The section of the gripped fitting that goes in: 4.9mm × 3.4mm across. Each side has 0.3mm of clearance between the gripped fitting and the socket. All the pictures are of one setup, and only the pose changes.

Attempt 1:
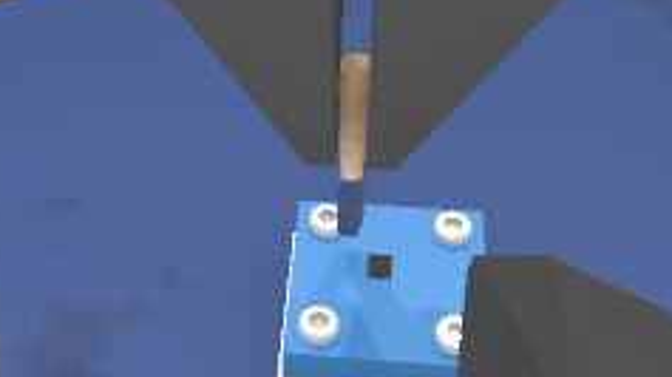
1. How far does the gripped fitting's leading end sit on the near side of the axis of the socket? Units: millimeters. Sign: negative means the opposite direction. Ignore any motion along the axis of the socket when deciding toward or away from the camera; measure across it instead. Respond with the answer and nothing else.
-4.3
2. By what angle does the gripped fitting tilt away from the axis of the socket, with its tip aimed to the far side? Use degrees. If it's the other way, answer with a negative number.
-10
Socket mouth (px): (379, 266)
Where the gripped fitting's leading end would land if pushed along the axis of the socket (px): (349, 246)
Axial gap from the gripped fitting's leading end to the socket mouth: 4.6 mm

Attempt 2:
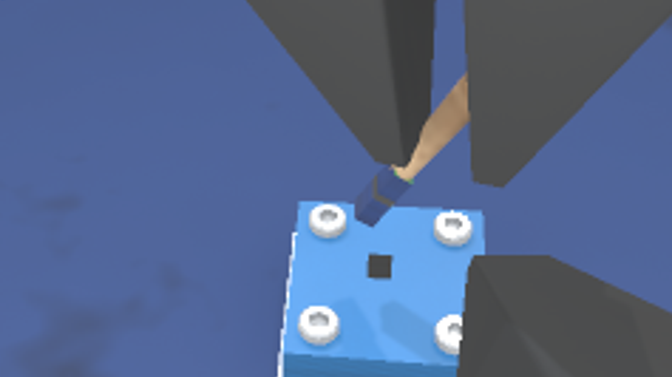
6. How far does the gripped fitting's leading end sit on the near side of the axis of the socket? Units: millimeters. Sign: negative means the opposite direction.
-0.1
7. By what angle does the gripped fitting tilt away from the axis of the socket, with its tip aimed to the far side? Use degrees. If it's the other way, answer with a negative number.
-6
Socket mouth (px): (379, 266)
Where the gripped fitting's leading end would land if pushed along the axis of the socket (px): (360, 265)
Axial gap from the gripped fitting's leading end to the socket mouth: 12.6 mm

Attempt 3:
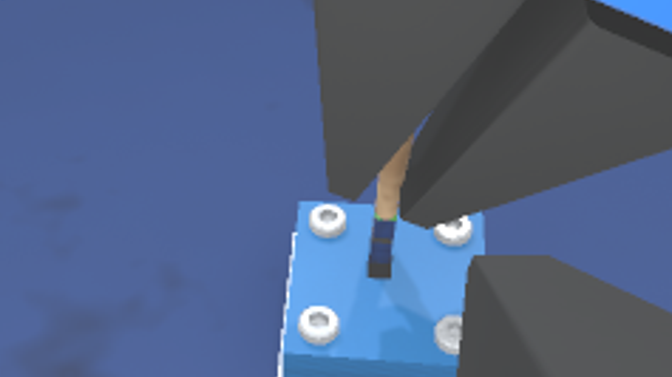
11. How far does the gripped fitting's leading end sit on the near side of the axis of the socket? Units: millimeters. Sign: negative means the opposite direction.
-2.9
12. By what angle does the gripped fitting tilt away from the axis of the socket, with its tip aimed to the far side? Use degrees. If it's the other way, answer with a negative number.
3
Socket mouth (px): (379, 266)
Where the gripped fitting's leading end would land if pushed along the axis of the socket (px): (379, 253)
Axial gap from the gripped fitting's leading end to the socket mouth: 0.4 mm
